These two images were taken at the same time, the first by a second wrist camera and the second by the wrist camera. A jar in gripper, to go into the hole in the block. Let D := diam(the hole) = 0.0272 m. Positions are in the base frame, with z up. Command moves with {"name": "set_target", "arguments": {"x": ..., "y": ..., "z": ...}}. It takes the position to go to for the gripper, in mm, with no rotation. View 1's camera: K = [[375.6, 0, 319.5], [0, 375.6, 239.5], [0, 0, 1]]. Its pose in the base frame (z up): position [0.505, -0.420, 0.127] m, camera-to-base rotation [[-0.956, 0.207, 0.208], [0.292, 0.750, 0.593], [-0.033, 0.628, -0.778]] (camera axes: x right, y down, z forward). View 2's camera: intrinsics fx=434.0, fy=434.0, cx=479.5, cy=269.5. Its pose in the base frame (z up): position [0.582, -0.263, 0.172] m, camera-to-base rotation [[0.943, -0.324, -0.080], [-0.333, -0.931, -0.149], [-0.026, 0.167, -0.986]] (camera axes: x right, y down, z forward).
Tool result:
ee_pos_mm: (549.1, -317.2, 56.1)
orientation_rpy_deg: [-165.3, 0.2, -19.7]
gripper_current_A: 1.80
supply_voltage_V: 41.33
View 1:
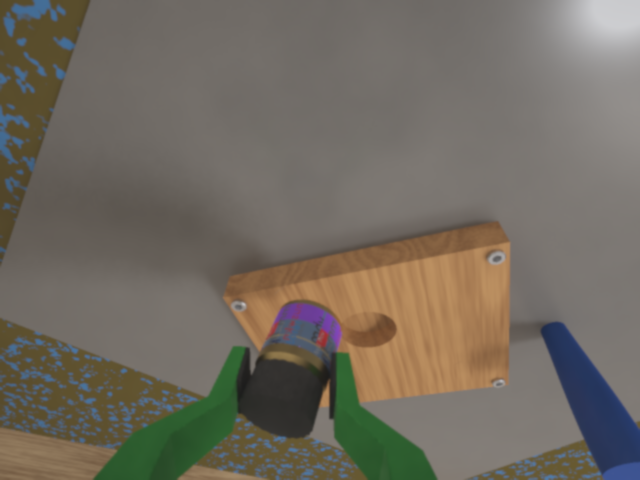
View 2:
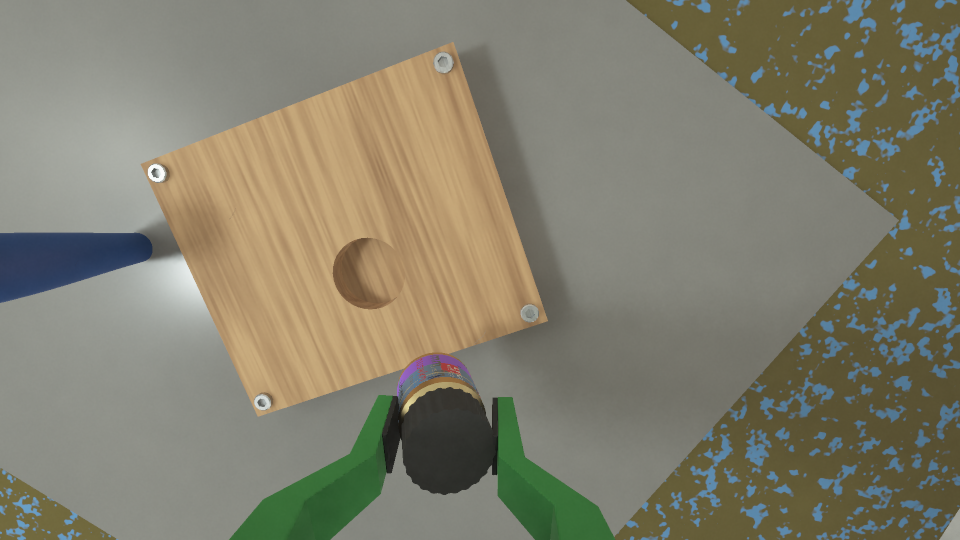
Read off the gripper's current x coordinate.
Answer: 549.1
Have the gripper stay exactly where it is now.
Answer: {"name": "set_target", "arguments": {"x": 549.1, "y": -317.2, "z": 56.1}}
